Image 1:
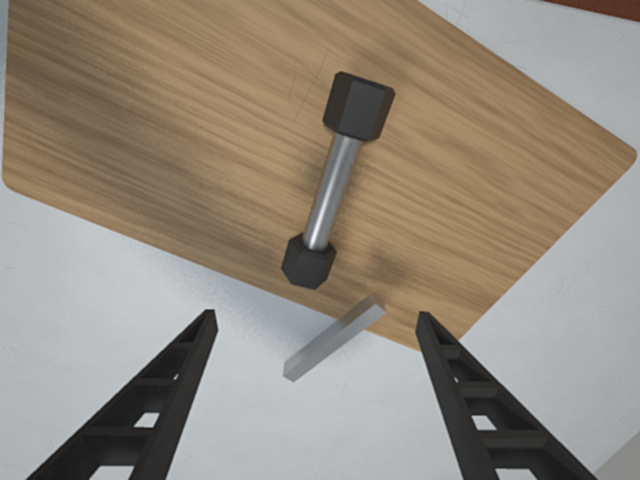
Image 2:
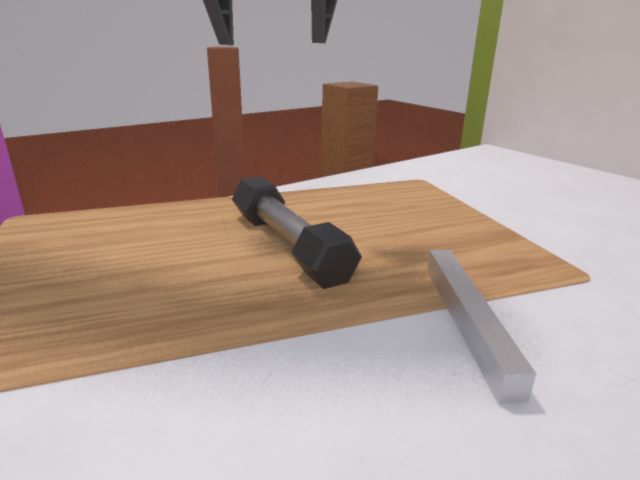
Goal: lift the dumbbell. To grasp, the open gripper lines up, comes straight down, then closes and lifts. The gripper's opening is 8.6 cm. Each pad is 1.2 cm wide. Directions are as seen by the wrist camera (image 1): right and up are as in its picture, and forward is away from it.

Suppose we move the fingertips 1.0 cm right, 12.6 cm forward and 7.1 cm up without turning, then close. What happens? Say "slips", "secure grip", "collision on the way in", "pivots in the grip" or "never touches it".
slips
